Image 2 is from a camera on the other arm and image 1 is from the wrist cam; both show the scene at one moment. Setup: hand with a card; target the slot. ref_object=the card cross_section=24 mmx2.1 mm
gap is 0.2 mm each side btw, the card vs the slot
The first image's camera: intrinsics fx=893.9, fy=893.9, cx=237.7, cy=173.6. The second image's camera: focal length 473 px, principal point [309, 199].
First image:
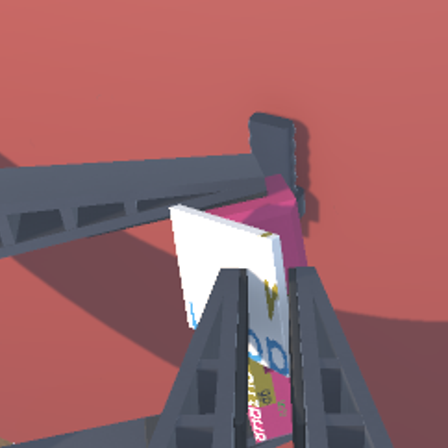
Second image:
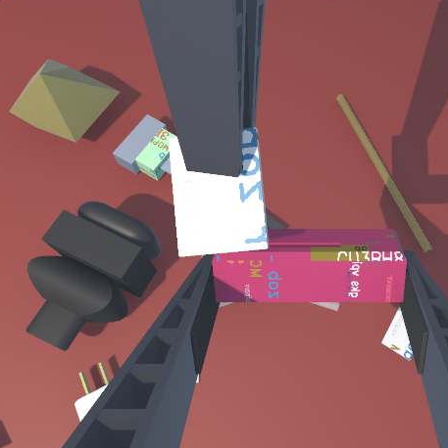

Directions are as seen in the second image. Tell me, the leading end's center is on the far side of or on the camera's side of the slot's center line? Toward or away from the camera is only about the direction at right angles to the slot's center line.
camera's side
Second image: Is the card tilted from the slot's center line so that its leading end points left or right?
right
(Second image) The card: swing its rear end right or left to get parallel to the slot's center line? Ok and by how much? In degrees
2.9 degrees right
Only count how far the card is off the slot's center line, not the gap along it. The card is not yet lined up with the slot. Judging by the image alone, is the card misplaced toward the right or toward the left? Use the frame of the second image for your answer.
Toward the left
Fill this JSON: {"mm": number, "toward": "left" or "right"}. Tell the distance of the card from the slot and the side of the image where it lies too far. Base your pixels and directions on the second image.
{"mm": 20.8, "toward": "left"}
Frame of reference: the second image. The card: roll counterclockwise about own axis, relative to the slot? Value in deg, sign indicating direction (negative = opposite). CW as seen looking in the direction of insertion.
-5.8
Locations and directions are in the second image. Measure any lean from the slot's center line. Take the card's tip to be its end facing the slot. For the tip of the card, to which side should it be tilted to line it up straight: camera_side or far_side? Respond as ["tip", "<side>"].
["tip", "far_side"]
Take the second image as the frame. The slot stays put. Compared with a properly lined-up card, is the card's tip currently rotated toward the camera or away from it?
The tip is rotated 26.1° toward the camera.
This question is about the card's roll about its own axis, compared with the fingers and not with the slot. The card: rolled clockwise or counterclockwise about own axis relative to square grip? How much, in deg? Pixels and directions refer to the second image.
8.2 degrees counterclockwise
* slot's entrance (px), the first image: [260, 323]
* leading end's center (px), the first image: [183, 265]
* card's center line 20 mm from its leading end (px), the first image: [242, 290]
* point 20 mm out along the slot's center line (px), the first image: [282, 378]
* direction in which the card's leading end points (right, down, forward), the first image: [-0.56, -0.13, 0.82]
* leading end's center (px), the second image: [223, 252]
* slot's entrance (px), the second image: [299, 244]
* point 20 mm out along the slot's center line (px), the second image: [298, 181]
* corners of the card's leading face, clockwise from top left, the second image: [178, 257], [182, 256], [269, 248], [267, 249]
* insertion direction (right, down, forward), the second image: [0.00, 0.92, 0.40]
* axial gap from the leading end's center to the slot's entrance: 4.7 mm
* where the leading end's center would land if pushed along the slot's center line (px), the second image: [225, 267]
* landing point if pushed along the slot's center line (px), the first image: [180, 255]
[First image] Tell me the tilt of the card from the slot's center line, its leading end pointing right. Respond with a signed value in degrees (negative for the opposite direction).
-26.0
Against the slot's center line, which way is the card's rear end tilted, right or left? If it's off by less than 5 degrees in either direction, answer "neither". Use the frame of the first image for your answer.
right
